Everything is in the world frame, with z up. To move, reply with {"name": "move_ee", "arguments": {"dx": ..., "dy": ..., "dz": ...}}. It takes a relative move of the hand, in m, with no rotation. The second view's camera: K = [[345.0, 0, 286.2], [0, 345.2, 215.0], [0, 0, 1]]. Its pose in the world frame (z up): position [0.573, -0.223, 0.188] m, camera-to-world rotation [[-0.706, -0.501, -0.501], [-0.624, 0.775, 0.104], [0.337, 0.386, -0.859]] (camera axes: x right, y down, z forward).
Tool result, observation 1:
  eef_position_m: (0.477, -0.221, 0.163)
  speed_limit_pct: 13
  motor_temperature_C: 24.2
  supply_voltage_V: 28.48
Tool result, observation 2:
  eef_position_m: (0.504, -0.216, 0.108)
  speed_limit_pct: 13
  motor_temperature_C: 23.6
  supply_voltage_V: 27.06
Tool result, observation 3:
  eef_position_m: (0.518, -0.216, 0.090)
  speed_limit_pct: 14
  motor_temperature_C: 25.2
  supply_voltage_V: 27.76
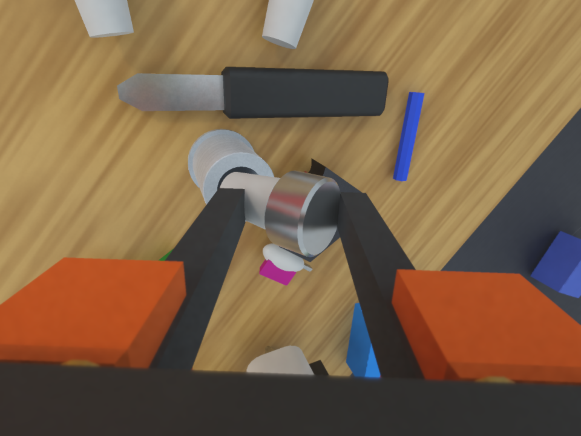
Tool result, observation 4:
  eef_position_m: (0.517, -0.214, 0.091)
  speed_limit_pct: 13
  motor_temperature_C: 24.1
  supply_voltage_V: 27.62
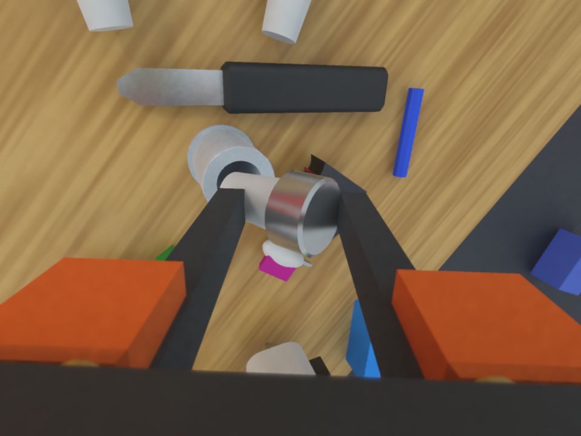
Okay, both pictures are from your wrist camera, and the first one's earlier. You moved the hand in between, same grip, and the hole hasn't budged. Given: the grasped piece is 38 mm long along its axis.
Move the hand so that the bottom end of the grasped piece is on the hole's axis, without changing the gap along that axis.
{"name": "move_ee", "arguments": {"dx": -0.004, "dy": -0.003, "dz": 0.000}}
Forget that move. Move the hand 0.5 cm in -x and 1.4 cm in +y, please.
{"name": "move_ee", "arguments": {"dx": -0.005, "dy": 0.014, "dz": 0.000}}
